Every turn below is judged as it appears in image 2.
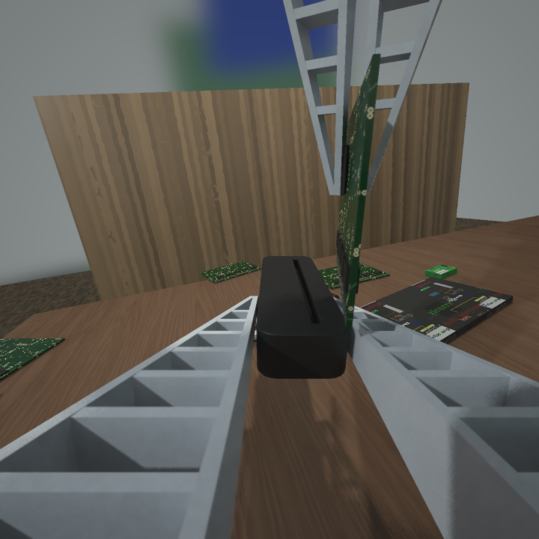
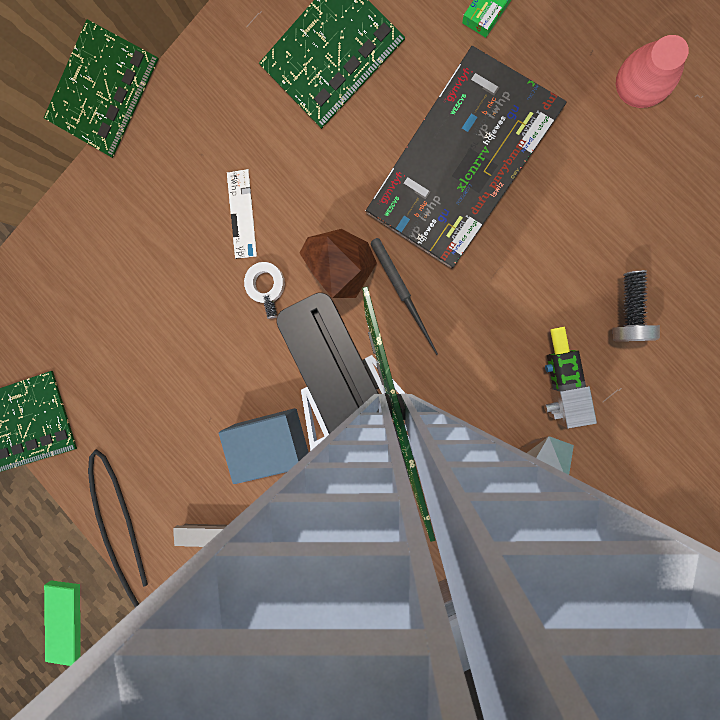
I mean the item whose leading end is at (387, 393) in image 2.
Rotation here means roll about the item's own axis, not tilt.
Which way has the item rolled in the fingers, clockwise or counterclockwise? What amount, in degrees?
counterclockwise, 14°
